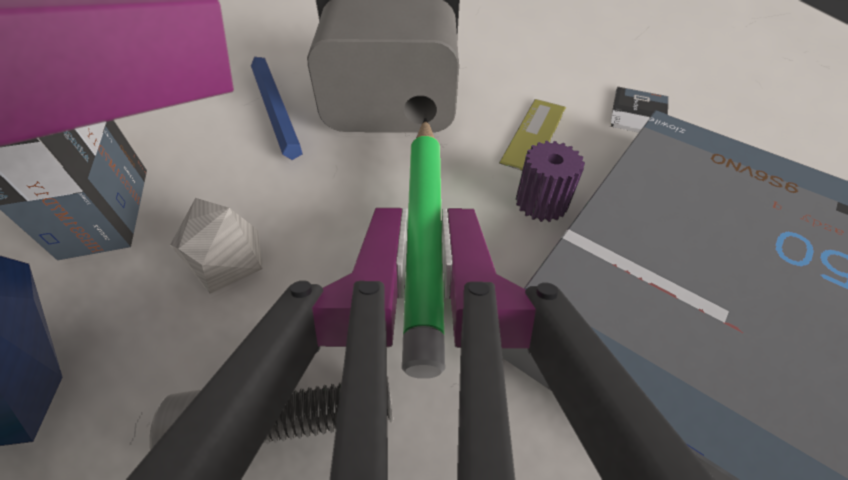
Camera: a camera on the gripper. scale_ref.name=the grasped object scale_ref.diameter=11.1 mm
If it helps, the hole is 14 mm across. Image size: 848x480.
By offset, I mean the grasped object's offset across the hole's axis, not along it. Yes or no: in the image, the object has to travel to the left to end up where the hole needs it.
Yes

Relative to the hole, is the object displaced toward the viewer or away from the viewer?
Toward the viewer

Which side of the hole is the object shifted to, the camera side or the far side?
The camera side, 2.1 mm.

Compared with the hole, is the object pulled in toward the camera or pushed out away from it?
Pulled in
